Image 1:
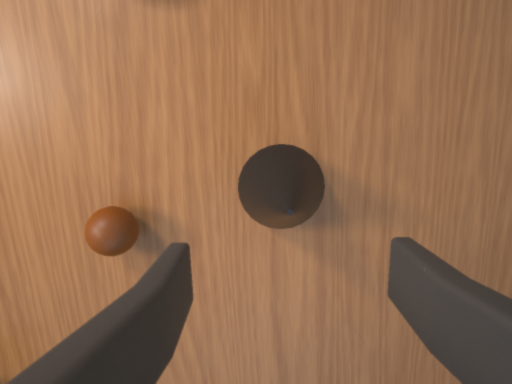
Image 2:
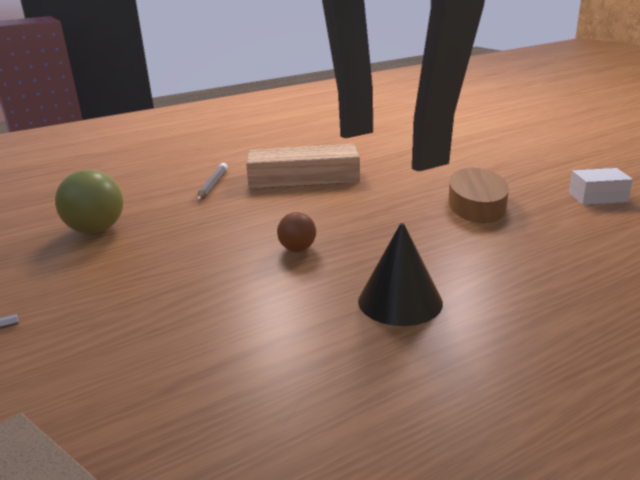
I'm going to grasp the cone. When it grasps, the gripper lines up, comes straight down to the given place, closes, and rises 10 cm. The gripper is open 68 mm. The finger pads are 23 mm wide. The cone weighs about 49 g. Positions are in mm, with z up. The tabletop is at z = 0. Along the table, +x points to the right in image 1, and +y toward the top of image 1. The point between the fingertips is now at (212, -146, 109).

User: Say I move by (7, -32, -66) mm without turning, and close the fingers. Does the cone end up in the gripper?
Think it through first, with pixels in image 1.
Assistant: Open fingertips: (229, 271) and (350, 268)
Their height above the table: 44 mm
Way in: clear.
Between the pads: nothing. They close 18 mm to the side of it.
Answer: No
